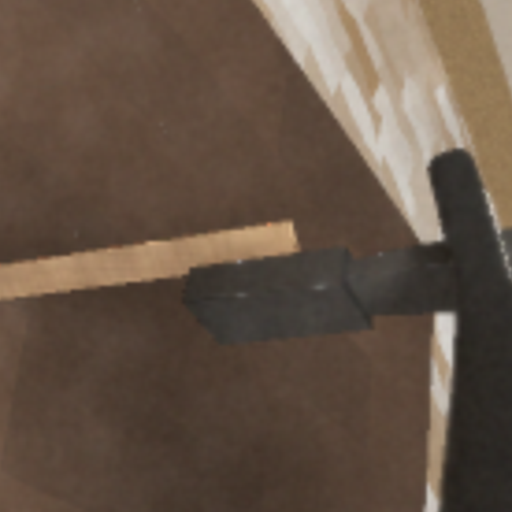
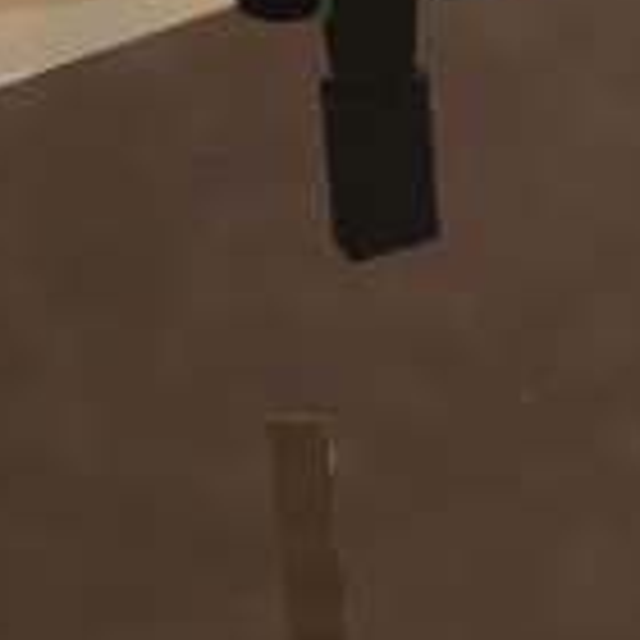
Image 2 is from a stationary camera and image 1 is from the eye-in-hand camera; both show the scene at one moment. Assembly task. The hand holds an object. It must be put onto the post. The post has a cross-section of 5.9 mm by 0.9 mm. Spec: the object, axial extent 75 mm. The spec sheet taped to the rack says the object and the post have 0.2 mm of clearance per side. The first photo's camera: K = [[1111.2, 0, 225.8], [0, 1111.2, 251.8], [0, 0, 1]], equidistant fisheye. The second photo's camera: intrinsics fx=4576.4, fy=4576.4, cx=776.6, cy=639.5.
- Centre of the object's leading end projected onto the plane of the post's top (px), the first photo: (202, 307)
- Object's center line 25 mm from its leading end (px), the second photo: (370, 33)
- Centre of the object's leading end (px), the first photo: (203, 307)
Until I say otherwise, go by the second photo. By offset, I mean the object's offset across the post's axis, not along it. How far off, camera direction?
29.4 mm too far from the camera.
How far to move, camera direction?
29.4 mm toward the camera.
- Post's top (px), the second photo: (297, 417)
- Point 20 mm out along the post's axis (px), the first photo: (429, 221)
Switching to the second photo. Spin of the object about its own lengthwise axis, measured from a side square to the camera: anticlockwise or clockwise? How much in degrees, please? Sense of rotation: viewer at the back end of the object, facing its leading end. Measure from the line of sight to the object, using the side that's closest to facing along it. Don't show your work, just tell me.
Anticlockwise, 21.6°
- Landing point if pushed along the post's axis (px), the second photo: (386, 242)
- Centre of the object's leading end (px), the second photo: (386, 241)
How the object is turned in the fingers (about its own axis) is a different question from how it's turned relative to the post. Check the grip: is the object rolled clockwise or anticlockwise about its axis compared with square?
Anticlockwise
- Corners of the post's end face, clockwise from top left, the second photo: (268, 413), (327, 415), (326, 421), (267, 418)
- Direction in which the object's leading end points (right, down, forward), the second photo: [0.01, 0.78, 0.63]
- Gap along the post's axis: 0.2 mm
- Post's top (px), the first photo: (295, 240)
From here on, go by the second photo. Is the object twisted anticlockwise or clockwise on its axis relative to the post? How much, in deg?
Anticlockwise, 32.0°
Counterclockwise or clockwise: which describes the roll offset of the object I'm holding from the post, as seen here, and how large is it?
Counterclockwise, 32.0°.
